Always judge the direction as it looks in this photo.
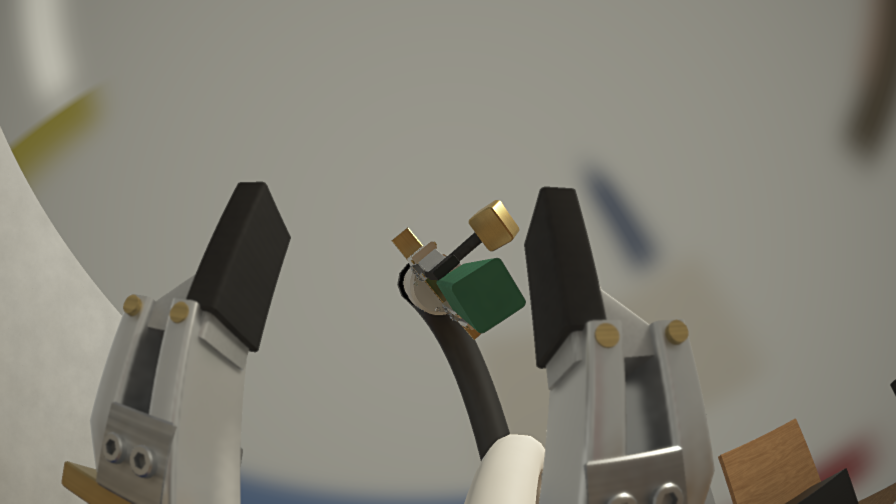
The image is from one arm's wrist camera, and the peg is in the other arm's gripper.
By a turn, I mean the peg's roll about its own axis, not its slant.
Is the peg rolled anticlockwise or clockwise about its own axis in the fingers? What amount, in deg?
8 deg clockwise
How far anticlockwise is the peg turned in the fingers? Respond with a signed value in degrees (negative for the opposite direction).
-8
